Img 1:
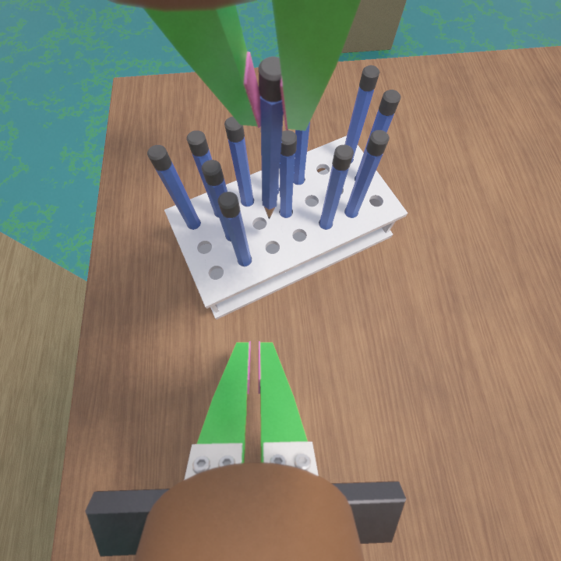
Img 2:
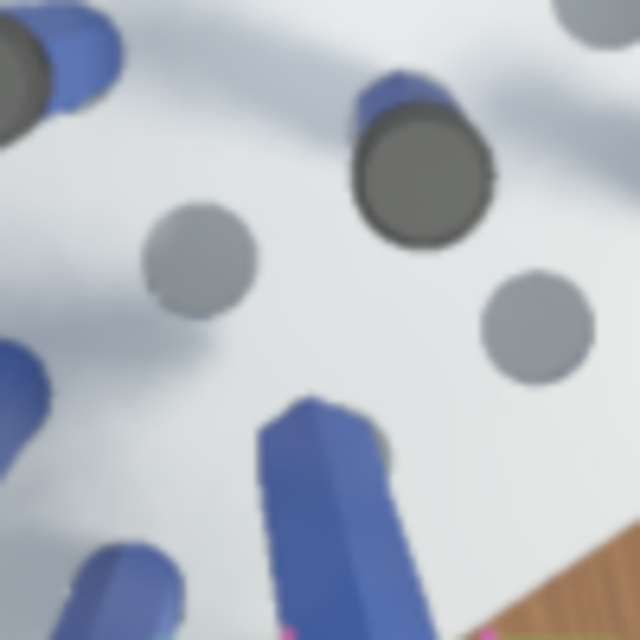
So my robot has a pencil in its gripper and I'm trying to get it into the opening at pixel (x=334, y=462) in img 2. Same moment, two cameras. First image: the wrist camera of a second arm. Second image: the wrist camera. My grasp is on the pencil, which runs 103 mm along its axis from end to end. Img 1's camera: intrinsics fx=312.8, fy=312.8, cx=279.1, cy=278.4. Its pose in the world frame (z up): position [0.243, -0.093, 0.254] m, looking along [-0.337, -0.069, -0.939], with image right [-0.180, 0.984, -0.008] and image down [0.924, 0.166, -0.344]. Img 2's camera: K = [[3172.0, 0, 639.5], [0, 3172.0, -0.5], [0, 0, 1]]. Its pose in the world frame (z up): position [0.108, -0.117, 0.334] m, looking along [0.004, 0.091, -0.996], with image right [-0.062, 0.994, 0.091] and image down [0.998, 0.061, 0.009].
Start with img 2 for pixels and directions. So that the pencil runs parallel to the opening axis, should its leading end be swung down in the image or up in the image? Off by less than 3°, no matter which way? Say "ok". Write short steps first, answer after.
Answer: Leading end at (301, 402)
50 mm back along its center line: (337, 558)
If it were straight, that would be at (288, 510)
The difference has a component of 49.5 px down in the image
At about 15.71 px/mm, that's 49.5 / 15.71 = 3.2 mm
Its tail end leans asin(3.2 / 50) = 4° that way, so its leading end points up in the image
So: down
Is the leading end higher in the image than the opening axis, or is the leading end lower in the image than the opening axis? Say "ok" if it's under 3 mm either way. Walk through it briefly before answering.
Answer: Leading end at (301, 402), opening at (334, 462)
Gap along the axis ≈ 23.6 mm
Pushed straight in, it lands at (305, 365)
Its miss has a component of 97.3 px up in the image
Scale that way ≈ 11.53 px/mm
Offset = 97.3 / 11.53 = 8.4 mm
So: higher
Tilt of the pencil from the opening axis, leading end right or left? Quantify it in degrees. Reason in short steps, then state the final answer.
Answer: Leading end at (301, 402)
50 mm back along its center line: (337, 558)
If it were straight, that would be at (288, 510)
The difference has a component of 48.3 px right
At about 15.82 px/mm, that's 48.3 / 15.82 = 3.1 mm
Its tail end leans asin(3.1 / 50) = 4° that way, so its leading end points left
So: left, 4°
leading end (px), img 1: (269, 218)
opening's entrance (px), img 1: (272, 247)
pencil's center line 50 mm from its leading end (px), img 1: (270, 170)
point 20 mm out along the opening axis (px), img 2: (332, 501)
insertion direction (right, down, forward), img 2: [-0.09, -0.01, 1.00]
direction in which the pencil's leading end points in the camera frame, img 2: [-0.15, -0.07, 0.99]
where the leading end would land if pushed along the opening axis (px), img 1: (270, 236)
